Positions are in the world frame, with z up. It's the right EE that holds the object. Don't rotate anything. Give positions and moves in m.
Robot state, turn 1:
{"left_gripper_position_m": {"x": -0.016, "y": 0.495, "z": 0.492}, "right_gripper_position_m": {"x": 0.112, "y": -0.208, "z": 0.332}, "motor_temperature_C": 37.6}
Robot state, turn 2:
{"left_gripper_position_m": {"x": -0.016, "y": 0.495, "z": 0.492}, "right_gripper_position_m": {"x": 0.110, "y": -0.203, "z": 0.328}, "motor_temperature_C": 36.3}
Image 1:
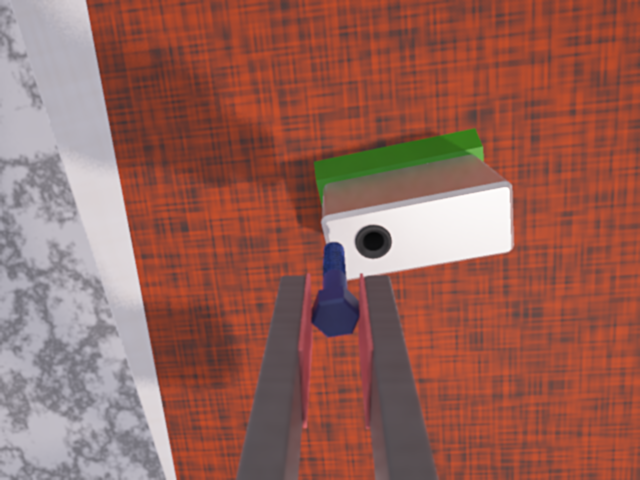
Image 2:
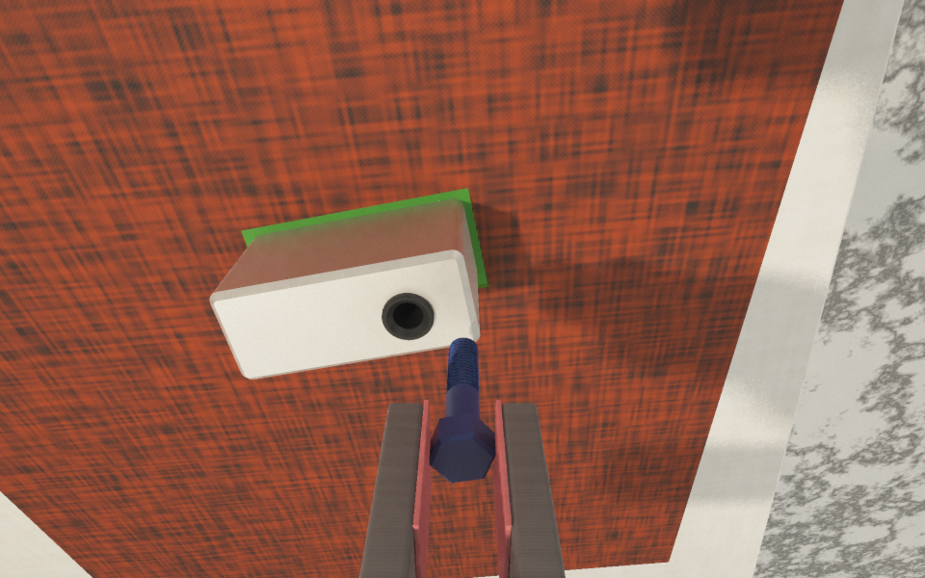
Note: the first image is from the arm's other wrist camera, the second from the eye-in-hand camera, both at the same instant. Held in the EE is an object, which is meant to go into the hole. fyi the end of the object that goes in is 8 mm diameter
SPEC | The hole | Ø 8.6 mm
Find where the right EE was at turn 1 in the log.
{"x": 0.112, "y": -0.208, "z": 0.332}
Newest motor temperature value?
36.3 C
